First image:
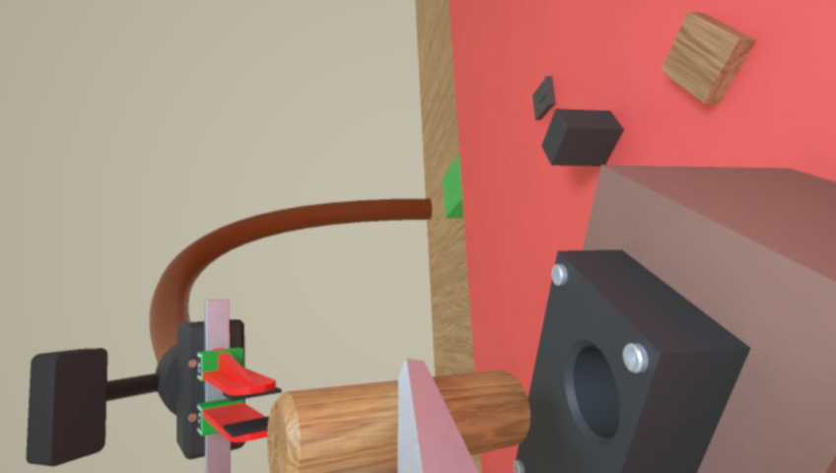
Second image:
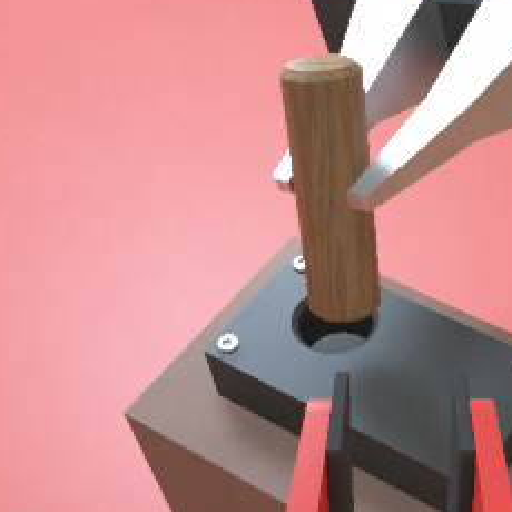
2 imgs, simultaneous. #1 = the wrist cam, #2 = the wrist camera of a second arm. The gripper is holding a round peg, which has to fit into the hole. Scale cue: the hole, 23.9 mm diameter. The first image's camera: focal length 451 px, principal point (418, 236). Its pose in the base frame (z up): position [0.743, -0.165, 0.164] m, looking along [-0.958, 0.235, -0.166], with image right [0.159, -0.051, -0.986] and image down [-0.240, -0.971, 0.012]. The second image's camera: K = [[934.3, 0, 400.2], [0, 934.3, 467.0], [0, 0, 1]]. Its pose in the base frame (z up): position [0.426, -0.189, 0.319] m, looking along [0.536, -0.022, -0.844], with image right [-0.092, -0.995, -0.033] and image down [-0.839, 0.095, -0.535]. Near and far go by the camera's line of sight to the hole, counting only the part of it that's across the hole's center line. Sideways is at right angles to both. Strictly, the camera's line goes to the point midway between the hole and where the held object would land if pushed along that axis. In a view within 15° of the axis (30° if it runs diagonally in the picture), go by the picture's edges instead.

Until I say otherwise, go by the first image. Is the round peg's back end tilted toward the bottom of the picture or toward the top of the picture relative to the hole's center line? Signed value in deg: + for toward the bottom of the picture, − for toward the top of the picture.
3
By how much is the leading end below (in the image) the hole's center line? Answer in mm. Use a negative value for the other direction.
2.4
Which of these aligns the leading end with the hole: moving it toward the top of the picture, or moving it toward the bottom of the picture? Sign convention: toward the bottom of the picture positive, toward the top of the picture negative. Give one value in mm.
-2.4
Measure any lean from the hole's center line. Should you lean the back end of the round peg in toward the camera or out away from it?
away
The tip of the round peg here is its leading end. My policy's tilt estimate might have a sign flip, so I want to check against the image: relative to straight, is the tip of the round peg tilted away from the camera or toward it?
The tip is tilted away from the camera.
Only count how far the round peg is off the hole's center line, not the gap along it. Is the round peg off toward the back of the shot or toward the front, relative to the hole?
Toward the back
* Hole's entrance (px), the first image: (588, 391)
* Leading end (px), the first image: (509, 406)
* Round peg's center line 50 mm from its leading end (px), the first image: (349, 431)
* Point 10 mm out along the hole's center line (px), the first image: (554, 393)
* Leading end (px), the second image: (345, 309)
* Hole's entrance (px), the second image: (335, 319)
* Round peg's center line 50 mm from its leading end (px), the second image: (327, 132)
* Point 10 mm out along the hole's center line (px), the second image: (332, 297)
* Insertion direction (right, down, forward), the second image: [0.03, 0.54, 0.84]
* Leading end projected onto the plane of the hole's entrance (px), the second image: (350, 350)
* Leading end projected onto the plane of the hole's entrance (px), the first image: (568, 401)
